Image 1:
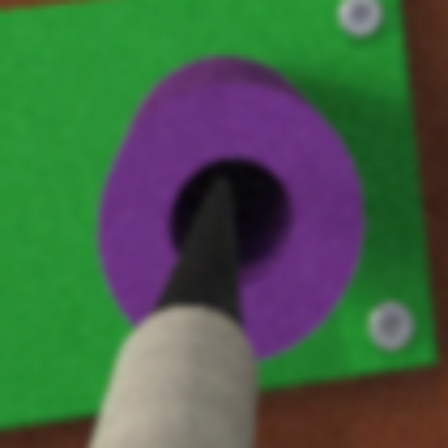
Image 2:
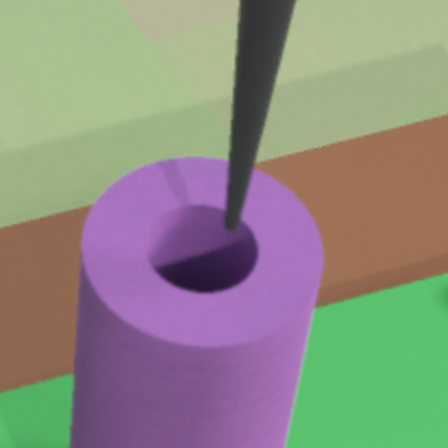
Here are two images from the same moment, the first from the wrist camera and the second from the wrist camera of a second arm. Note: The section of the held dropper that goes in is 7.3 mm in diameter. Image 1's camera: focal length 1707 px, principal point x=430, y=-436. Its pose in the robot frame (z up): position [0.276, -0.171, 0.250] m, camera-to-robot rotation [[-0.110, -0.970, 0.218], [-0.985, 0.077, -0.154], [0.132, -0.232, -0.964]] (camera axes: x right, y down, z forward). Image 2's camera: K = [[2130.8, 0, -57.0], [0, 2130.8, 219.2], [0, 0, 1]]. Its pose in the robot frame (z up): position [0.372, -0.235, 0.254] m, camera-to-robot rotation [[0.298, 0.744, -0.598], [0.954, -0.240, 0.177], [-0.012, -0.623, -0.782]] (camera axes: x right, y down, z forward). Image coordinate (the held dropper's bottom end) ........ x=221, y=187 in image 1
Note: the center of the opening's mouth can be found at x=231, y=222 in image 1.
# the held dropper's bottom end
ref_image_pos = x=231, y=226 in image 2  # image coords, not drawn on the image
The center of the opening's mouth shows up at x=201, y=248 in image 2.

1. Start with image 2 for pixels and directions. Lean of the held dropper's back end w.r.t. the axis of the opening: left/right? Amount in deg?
0°

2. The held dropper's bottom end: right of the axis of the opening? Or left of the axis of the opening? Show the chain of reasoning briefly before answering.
Tip at x=231, y=226, opening at x=201, y=248
Gap along the axis ≈ 8.2 mm
Pushed straight in, it lands at x=223, y=277
Its miss has a component of 25.6 px right
Scale that way ≈ 10.07 px/mm
Offset = 25.6 / 10.07 = 2.5 mm
Final answer: Right

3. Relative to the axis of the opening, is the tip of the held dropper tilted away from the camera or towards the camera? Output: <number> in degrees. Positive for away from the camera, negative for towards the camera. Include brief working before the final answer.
If it were straight, the held dropper would be seen about 39° from end-on
It's seen about 46° from end-on
Its back end leans 46 - 39 = 7° away from the camera, so its tip points towards the camera
Final answer: -7

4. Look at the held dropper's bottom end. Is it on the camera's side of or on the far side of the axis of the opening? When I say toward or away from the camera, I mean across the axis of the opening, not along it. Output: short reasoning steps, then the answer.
Tip at x=231, y=226, opening at x=201, y=248
Gap along the axis ≈ 8.2 mm
Pushed straight in, it lands at x=223, y=277
Its miss has a component of 25.7 px towards the camera
Scale that way ≈ 7.89 px/mm
Offset = 25.7 / 7.89 = 3.3 mm
Final answer: Camera's side
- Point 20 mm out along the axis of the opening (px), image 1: x=236, y=257
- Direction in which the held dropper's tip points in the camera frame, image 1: [-0.08, 0.12, 0.99]
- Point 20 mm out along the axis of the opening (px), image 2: x=219, y=117
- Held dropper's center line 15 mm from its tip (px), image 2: x=249, y=109
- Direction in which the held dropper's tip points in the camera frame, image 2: [-0.02, 0.72, 0.70]
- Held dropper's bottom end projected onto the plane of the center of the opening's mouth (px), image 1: x=220, y=176
